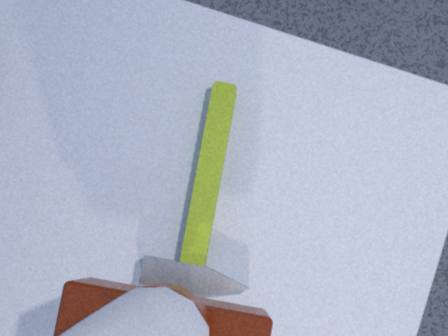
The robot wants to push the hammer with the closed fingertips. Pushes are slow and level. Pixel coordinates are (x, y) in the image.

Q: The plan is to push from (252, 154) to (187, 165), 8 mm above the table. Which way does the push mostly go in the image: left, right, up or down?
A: left

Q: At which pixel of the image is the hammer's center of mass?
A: (188, 266)

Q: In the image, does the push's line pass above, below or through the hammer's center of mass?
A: Above it

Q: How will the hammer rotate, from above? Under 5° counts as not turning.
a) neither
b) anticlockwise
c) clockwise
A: b
